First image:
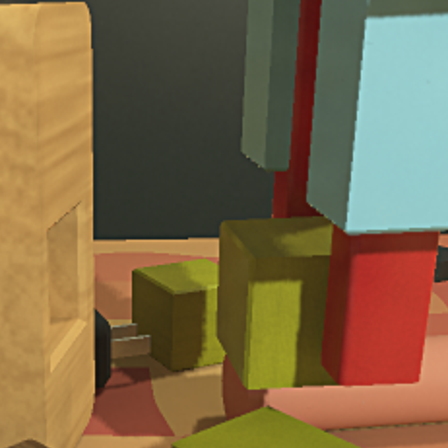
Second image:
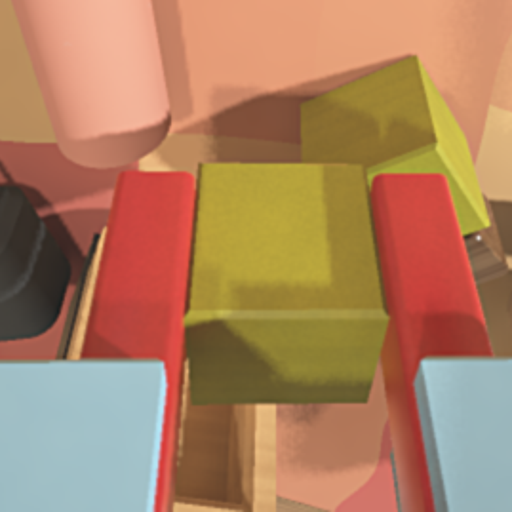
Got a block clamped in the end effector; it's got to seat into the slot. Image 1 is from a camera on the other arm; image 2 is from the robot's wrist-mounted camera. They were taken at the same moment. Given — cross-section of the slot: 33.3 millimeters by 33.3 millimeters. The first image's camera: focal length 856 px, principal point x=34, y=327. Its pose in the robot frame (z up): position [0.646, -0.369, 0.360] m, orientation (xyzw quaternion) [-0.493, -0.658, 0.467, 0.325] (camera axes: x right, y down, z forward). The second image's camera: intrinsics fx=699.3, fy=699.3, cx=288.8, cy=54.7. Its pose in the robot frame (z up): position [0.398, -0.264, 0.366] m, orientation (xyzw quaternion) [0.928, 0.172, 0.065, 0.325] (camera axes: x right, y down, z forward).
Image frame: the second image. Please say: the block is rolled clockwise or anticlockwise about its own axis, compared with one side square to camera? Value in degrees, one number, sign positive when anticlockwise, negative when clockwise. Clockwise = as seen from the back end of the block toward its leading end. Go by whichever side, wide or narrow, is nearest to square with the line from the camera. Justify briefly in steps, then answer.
Across its leading end, its midline runs from x=202, y=325 to x=352, y=324
Square to the camera, that would run from x=203, y=319 to x=353, y=330
So it's rolled about 5° anticlockwise
Answer: 5
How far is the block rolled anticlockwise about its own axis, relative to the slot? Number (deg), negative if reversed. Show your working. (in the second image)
Across its leading end, its midline runs from x=202, y=325 to x=352, y=324
Matched to the slot, that would run from x=202, y=323 to x=353, y=326
So it's rolled about 1° anticlockwise
Answer: 1
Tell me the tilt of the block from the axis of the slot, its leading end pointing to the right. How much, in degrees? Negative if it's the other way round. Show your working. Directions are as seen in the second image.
Leading end at x=278, y=324
30 mm back along its center line: x=284, y=232
If it were straight, that would be at x=338, y=238
The difference has a component of 52.3 px to the left
At about 5.48 px/mm, that's 52.3 / 5.48 = 9.5 mm
Its back end leans asin(9.5 / 30) = 18° that way, so its leading end points to the right
Answer: 18
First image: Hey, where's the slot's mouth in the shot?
x=69, y=281
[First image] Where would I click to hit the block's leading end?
x=231, y=301
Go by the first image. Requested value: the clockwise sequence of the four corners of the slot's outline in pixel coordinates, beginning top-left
x=49, y=236, x=83, y=205, x=85, y=319, x=52, y=362
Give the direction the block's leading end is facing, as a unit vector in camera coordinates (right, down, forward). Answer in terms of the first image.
[-1.00, 0.05, 0.00]
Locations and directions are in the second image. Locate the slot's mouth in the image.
x=180, y=411
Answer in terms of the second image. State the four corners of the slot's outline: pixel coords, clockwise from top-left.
x=122, y=331, x=250, y=355, x=245, y=501, x=93, y=480
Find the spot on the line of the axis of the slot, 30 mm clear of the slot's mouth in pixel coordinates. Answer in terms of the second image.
x=219, y=349
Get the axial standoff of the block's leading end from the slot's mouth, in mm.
43.3
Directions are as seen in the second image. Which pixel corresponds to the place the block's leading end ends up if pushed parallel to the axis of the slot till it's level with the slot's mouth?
x=213, y=417
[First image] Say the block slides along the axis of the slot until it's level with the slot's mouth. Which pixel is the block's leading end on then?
x=60, y=290
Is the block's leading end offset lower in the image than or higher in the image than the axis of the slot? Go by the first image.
lower
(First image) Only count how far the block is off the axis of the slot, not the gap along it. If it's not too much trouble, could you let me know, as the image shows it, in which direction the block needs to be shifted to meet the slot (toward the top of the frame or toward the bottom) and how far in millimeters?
Toward the top of the frame, 2.5 mm
